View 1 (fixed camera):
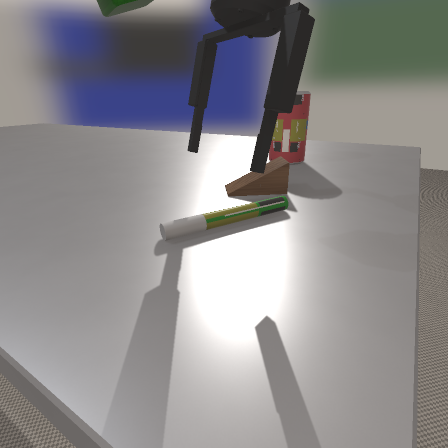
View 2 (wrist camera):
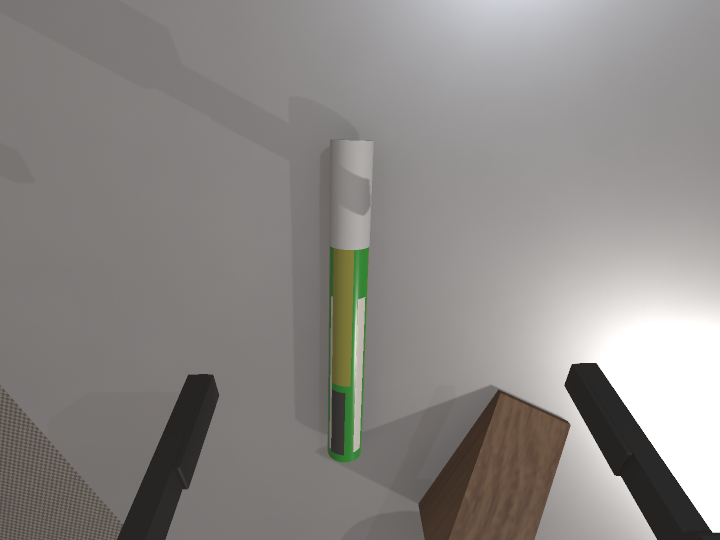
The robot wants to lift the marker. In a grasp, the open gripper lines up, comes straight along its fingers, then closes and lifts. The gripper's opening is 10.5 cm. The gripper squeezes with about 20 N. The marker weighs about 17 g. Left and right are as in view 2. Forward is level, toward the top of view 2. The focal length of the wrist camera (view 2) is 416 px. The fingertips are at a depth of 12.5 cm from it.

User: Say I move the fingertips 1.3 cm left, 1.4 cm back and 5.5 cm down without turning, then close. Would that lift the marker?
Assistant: Yes

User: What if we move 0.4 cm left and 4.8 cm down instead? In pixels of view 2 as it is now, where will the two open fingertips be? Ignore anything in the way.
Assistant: (242, 318) and (499, 310)

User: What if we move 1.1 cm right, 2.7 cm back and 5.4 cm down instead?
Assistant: (285, 368) and (522, 361)

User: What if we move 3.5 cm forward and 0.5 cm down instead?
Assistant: (209, 266) and (577, 256)

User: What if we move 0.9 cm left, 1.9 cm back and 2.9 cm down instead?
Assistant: (223, 385) and (499, 377)

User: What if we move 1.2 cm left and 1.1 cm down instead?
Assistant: (190, 364) and (513, 355)

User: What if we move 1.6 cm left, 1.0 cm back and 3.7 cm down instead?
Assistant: (208, 353) and (476, 345)

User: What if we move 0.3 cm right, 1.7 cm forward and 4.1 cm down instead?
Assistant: (253, 283) and (528, 276)

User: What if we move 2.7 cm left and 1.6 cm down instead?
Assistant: (150, 358) and (465, 349)
